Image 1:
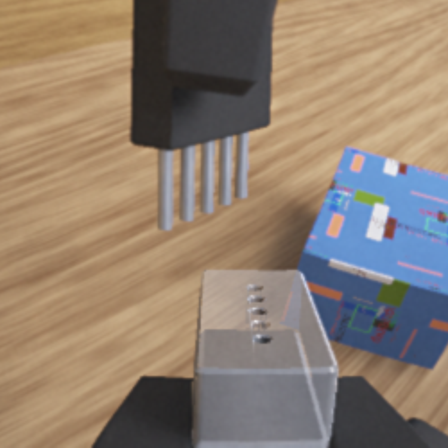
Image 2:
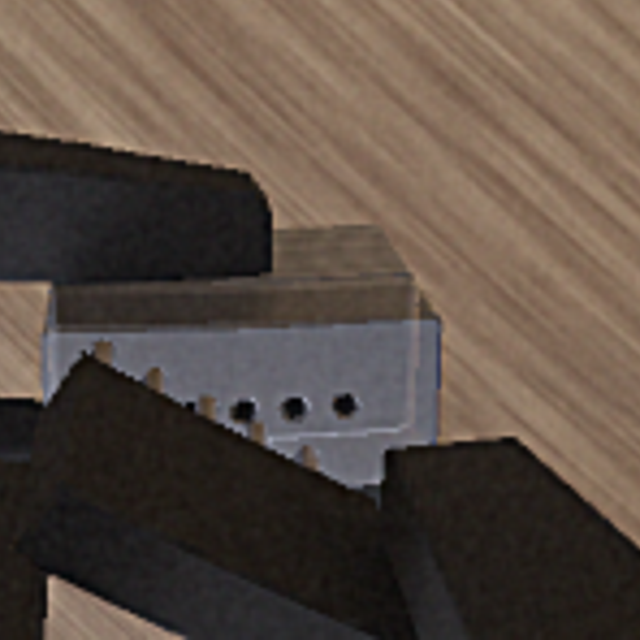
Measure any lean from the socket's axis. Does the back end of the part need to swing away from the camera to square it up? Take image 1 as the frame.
Yes
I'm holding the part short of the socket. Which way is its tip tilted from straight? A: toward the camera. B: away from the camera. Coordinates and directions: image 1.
B
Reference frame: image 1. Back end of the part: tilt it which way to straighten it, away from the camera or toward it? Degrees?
Away from the camera, 2°
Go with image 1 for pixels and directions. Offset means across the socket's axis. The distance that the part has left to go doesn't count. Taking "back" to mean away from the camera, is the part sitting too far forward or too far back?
too far forward
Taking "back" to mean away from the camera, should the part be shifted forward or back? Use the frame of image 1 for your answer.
back
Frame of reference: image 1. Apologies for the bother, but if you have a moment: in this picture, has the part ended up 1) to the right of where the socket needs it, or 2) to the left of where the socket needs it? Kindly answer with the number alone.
2
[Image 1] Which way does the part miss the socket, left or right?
left
